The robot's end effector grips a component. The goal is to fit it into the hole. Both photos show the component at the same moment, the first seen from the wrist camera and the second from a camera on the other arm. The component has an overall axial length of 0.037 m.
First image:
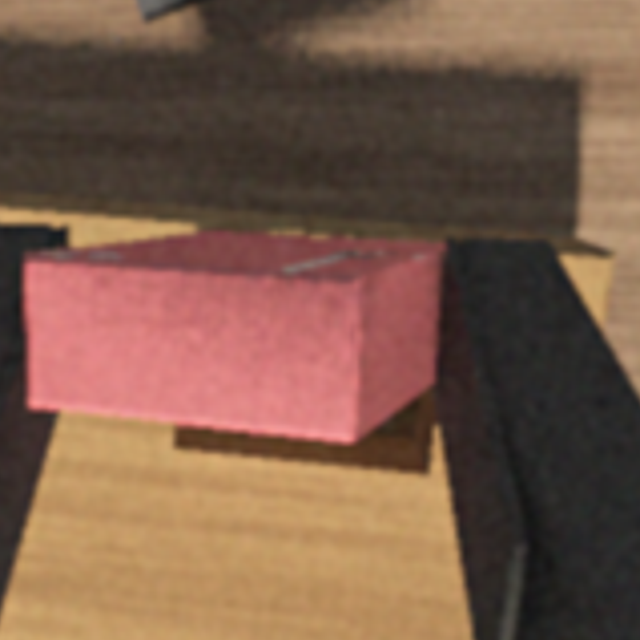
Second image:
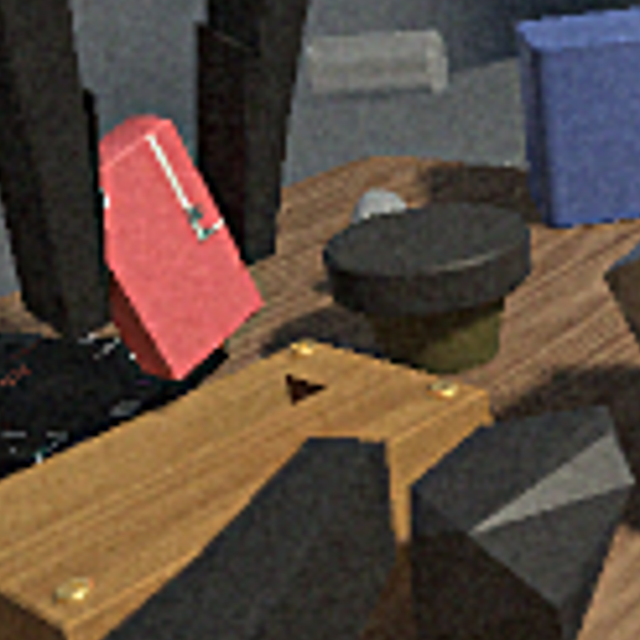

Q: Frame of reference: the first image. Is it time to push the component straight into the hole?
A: Not yet. Swing the component's back end 16° right, pivoting on its leading end. Roll it 3° clockwise, as seen from its back end. Move the component 1.5 mm left and 11.4 mm toward the bottom of the picture. Then slide it straight in.
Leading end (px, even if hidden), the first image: (328, 295)
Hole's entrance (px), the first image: (305, 401)
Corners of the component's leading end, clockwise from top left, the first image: (211, 235), (459, 249), (452, 358), (207, 337)
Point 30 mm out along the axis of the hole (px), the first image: (313, 476)
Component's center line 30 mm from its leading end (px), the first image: (217, 332)
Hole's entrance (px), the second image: (254, 406)
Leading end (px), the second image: (205, 339)
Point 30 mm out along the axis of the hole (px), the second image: (217, 243)
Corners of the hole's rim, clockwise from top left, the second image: (178, 425), (285, 374), (327, 387), (220, 441)
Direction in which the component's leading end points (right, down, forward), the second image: [0.27, 0.68, 0.68]
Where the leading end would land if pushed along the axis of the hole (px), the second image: (218, 391)
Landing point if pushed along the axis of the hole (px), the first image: (324, 282)
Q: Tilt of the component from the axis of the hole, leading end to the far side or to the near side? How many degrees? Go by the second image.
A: Far side, 9°
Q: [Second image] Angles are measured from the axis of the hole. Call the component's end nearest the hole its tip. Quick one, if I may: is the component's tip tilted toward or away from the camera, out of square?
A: Away
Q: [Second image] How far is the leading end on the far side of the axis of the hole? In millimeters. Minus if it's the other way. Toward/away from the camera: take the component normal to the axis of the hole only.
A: 10.0
